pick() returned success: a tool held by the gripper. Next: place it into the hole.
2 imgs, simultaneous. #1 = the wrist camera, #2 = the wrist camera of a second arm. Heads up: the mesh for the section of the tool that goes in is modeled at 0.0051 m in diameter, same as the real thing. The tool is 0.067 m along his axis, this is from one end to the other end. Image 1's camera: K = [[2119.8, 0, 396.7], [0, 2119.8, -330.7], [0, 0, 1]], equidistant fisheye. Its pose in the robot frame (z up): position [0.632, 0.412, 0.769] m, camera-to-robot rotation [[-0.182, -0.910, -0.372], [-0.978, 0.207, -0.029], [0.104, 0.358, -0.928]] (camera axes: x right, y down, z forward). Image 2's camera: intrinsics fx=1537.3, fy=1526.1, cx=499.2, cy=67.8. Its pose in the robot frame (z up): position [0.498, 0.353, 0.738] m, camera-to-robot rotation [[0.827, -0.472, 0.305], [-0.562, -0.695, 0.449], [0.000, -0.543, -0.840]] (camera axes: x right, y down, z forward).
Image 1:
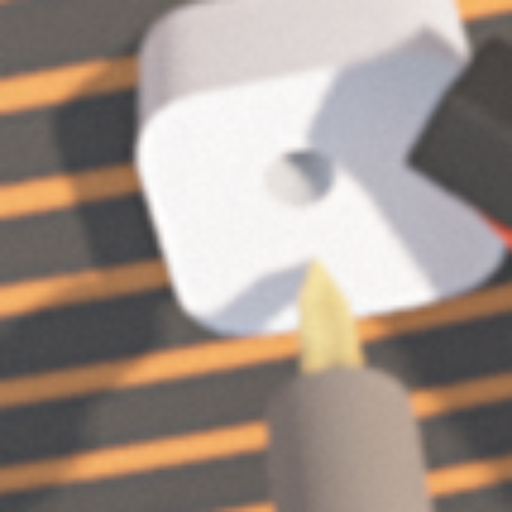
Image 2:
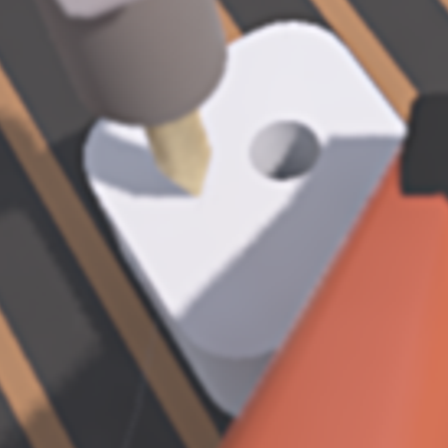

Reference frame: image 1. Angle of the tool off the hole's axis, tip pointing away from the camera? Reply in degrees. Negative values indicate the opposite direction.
0

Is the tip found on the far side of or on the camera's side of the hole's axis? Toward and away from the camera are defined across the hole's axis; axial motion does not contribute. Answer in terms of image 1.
Far side

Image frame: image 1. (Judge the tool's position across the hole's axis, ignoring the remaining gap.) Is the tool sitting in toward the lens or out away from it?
out
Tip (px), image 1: [317, 258]
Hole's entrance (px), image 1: [299, 179]
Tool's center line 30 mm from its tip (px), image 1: [347, 476]
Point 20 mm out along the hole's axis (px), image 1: [315, 315]
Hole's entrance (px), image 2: [284, 150]
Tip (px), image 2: [197, 194]
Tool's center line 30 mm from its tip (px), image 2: [133, 13]
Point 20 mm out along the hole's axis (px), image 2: [256, 32]
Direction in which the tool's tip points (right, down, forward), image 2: [0.00, 0.54, 0.84]
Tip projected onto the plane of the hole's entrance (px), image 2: [198, 195]
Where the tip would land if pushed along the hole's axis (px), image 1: [317, 257]
